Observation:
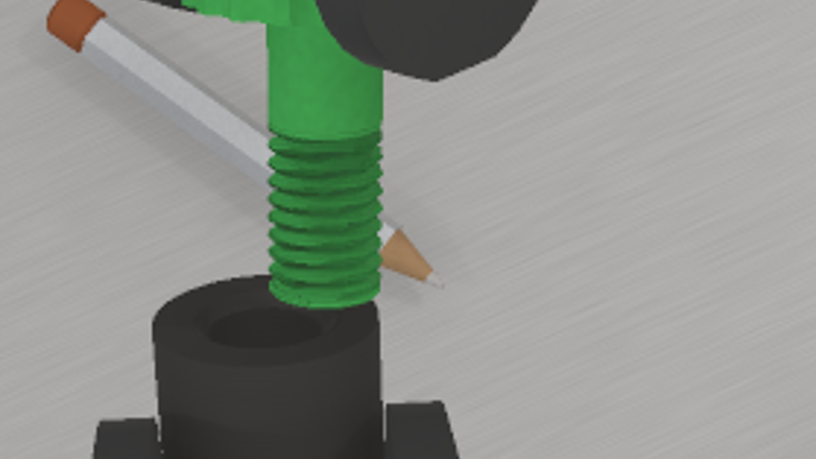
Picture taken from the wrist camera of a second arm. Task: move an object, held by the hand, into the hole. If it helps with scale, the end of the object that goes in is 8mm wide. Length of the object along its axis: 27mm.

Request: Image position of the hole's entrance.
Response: (265, 318)

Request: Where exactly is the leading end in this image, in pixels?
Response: (325, 290)

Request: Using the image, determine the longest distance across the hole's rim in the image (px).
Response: 116 px

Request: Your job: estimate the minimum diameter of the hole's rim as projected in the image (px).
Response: 47 px

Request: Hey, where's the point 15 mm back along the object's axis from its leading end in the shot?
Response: (325, 80)

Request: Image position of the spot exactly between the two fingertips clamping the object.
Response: (319, 28)

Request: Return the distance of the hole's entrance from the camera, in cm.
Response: 14.4 cm

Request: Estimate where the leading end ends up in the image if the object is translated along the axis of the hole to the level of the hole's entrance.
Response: (326, 326)

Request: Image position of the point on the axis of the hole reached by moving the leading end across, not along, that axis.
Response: (263, 283)

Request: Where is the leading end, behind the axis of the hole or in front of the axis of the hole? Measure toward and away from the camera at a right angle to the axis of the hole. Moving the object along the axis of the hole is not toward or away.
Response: In front

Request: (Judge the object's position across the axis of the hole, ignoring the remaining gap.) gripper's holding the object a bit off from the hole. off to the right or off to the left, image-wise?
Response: to the right

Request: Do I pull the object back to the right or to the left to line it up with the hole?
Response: left

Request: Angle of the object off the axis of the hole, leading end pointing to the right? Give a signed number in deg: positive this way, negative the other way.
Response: -3

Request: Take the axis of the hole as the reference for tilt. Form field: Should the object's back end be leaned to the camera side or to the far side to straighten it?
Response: The back end should be leaned 3° to the camera side.

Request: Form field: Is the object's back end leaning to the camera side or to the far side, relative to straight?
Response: The back end leans 3° to the far side.

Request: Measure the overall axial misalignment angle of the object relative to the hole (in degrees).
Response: 4°
